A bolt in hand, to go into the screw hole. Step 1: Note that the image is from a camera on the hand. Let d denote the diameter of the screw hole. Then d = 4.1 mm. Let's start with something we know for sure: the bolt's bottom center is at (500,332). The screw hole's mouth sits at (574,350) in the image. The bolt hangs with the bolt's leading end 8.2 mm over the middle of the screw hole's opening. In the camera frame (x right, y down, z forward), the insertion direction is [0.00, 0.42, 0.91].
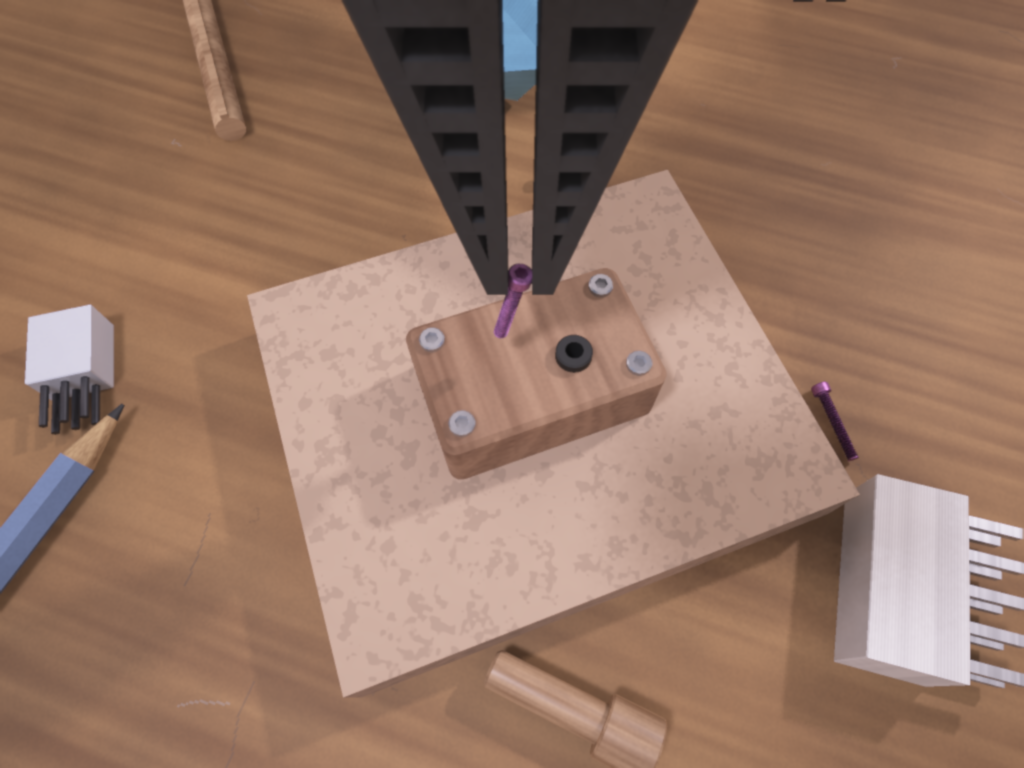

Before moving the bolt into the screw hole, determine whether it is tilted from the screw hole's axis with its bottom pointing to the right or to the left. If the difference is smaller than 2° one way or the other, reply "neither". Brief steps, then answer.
Bottom at (500,332)
20 mm back along its center line: (519,278)
If it were straight, that would be at (497,278)
The difference has a component of 21.8 px to the right
At about 5.6 px/mm, that's 21.8 / 5.6 = 3.9 mm
Its upper end leans asin(3.9 / 20) = 11° that way, so its bottom points to the left
So: Left

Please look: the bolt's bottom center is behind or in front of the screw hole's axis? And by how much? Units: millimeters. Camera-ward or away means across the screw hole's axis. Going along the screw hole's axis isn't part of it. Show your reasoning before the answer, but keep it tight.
Bottom at (500,332), screw hole at (574,350)
Gap along the axis ≈ 8.2 mm
Pushed straight in, it lands at (501,351)
Its miss has a component of 4.6 px toward the viewer
Scale that way ≈ 4.13 px/mm
Offset = 4.6 / 4.13 = 1.1 mm
So: 1.1 mm in front

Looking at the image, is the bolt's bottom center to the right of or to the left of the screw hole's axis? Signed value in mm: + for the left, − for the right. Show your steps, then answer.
Bottom at (500,332), screw hole at (574,350)
Gap along the axis ≈ 8.2 mm
Pushed straight in, it lands at (501,351)
Its miss has a component of 72.8 px to the left
Scale that way ≈ 4.64 px/mm
Offset = 72.8 / 4.64 = 15.7 mm
So: 15.7

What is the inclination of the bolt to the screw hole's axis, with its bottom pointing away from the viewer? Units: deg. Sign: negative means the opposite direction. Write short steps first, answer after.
Bottom at (500,332)
20 mm back along its center line: (519,278)
If it were straight, that would be at (497,278)
The difference has a component of 2.5 px away from the viewer
At about 4.74 px/mm, that's 2.5 / 4.74 = 0.5 mm
Its upper end leans asin(0.5 / 20) = 1° that way, so its bottom points toward the viewer
So: -1

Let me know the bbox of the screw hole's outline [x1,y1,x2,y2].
[565, 341, 583, 358]

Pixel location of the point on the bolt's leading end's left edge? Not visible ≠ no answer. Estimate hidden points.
(493,331)

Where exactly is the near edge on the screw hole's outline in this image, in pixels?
(574,358)

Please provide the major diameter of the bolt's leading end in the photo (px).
15

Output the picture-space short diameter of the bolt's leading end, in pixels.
12

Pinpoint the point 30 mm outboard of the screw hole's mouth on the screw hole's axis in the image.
(586,271)

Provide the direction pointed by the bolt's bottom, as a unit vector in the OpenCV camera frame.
[-0.20, 0.43, 0.88]
